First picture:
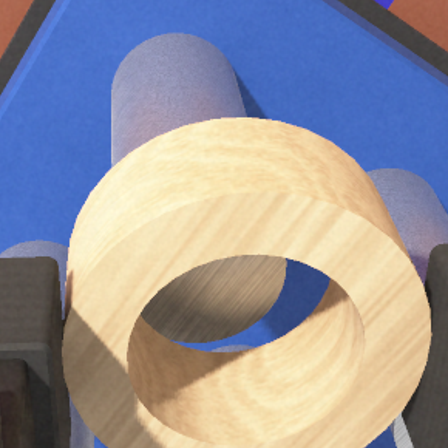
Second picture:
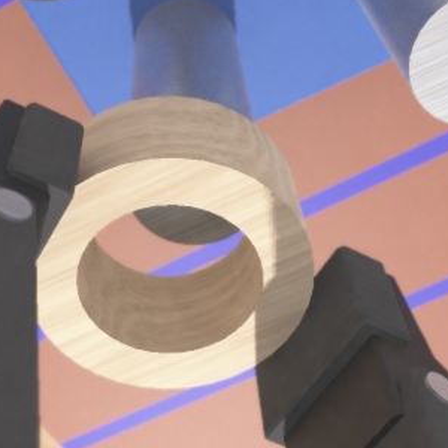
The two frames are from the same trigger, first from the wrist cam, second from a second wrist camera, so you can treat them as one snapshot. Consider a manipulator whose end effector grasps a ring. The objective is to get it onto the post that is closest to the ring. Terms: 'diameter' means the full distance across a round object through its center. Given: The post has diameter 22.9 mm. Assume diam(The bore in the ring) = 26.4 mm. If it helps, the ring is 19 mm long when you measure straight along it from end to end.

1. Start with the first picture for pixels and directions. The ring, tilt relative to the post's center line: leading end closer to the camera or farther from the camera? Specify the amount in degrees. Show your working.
Leading end at [228, 268]
10 mm back along its center line: [237, 313]
If it were straight, that would be at [237, 313]
The difference has a component of 0.0 px closer to the camera
At about 6.95 px/mm, that's 0.0 / 6.95 = 0.0 mm
Its tail end leans asin(0.0 / 10) = 0° that way
Answer: 0°

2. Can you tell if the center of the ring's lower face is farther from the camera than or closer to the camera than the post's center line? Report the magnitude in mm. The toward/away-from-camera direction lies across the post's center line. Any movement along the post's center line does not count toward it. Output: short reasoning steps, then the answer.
The first picture: leading end at [228, 268], post at [199, 273]
The second picture: leading end at [168, 210], post at [195, 188]
Let g be the gap along the axis, d the offset away from the first picture's camera, and s the offset to the right in the first picture
s ≈ 3.8 mm
In the first picture it looks 0.0 mm out along the axis: 0.54 g + 0.84 d - 0.02 s = 0.0
In the second picture it looks 3.2 mm out along the axis: 0.53 g - 0.77 d - 0.34 s = 3.2
Solving: g = 4.5 mm, d = -2.8 mm
Answer: Closer, 2.8 mm

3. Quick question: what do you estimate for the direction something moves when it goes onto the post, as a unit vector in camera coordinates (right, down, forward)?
[-0.01, -0.59, 0.81]

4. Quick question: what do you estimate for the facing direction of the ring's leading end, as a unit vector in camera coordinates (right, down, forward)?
[-0.01, -0.59, 0.81]

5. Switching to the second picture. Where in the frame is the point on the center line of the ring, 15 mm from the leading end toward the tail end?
[169, 267]

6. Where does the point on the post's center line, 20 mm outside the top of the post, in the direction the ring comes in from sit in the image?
[201, 262]

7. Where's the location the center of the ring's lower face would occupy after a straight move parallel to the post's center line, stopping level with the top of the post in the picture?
[168, 195]

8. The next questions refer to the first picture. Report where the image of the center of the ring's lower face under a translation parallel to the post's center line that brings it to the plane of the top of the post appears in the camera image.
[225, 250]
